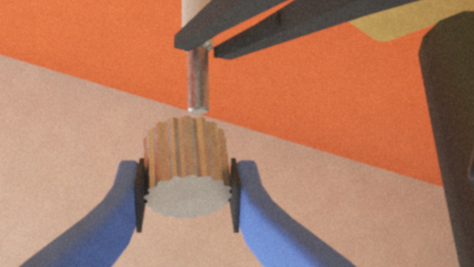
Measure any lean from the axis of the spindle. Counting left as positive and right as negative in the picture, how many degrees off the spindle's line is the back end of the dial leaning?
-3°
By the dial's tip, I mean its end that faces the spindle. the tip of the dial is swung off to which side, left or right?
left
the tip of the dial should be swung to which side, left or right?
right
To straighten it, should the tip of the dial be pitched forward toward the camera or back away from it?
The tip should be pitched forward toward the camera.
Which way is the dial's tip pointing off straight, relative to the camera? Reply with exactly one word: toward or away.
away
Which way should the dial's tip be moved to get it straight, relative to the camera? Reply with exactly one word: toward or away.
toward
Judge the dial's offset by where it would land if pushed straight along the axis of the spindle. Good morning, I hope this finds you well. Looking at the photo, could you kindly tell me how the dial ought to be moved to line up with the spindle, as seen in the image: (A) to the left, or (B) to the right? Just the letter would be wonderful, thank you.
B
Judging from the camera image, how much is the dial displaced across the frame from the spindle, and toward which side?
5.4 mm toward the left
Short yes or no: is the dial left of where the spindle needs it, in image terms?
Yes
